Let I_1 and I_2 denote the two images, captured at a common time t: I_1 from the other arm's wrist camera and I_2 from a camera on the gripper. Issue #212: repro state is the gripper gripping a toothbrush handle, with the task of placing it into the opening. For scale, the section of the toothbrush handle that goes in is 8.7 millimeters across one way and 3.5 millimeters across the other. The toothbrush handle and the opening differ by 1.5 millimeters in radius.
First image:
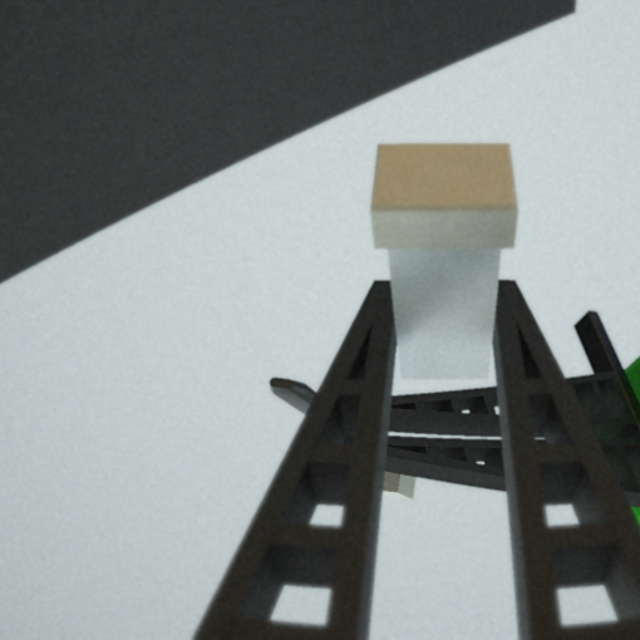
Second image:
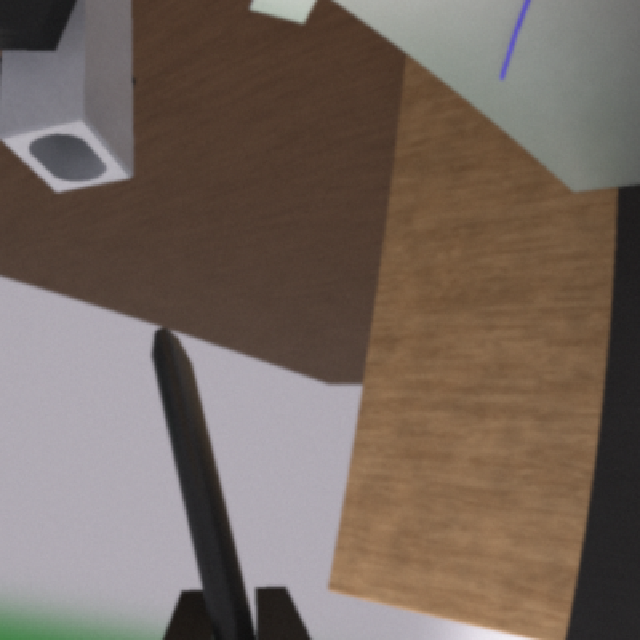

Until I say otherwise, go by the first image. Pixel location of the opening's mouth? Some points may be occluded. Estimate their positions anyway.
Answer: [444, 356]
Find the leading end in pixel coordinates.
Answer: [280, 382]
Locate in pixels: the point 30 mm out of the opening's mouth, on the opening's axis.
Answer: [444, 428]
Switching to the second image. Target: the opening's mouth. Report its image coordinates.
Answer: [68, 159]
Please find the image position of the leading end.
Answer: [166, 336]
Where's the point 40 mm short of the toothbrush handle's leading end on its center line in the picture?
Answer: [229, 610]
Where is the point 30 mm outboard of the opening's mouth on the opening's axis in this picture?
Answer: [69, 422]
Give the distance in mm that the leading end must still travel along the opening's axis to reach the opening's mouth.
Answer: 12.3 mm
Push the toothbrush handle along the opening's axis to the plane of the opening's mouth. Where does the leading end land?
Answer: [163, 255]
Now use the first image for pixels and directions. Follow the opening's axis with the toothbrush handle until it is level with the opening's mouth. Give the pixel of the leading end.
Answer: [267, 349]
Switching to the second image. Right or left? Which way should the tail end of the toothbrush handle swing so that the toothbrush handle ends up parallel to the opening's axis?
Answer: Left
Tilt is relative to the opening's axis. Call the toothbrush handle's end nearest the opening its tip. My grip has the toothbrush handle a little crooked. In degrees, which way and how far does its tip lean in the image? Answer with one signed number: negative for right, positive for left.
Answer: 9°
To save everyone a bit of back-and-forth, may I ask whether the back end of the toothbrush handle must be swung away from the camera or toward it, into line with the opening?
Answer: Away
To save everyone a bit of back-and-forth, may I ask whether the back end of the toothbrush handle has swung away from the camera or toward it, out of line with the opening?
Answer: Toward
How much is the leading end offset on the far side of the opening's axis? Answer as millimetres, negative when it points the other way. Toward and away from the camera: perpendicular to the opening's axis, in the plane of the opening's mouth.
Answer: 30.3
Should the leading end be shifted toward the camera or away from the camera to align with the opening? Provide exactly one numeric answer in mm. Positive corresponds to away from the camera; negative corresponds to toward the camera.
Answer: -30.3
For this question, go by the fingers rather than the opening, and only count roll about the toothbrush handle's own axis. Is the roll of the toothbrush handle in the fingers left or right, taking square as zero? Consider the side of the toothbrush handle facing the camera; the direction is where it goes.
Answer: Left
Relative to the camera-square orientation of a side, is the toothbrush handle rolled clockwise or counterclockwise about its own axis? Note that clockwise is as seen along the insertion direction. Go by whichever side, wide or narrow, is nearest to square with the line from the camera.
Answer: Counterclockwise
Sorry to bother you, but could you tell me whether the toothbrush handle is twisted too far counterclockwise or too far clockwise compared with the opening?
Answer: Counterclockwise
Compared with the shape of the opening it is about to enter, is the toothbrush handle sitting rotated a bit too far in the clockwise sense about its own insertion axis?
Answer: No
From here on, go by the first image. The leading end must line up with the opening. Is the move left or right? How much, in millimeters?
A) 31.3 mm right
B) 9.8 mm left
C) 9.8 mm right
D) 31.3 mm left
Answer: A
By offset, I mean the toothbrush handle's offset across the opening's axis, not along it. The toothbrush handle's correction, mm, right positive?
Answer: 31.3 mm
